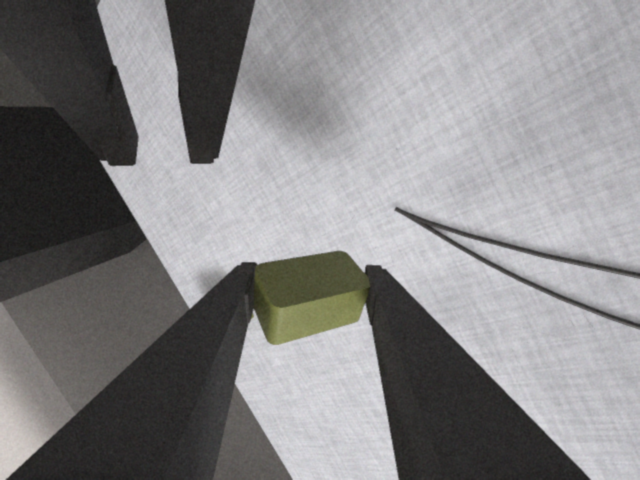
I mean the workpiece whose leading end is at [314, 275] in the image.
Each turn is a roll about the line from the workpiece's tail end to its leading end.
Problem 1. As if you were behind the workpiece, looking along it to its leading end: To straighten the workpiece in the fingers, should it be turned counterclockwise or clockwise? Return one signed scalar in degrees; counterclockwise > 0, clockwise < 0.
26
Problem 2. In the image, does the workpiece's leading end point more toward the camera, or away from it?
toward
